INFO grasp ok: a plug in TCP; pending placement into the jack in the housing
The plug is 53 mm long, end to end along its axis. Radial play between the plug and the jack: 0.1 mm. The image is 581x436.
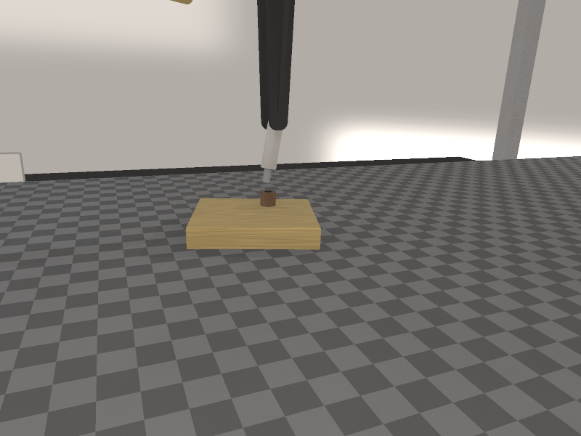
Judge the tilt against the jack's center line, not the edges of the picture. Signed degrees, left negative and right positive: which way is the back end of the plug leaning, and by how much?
+9°
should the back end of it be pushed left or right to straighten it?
left
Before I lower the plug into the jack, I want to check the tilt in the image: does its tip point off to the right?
No
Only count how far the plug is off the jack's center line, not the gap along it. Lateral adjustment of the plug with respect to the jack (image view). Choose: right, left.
Right
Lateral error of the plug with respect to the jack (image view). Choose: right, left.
Left
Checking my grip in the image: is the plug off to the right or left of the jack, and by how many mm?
Left, 2 mm
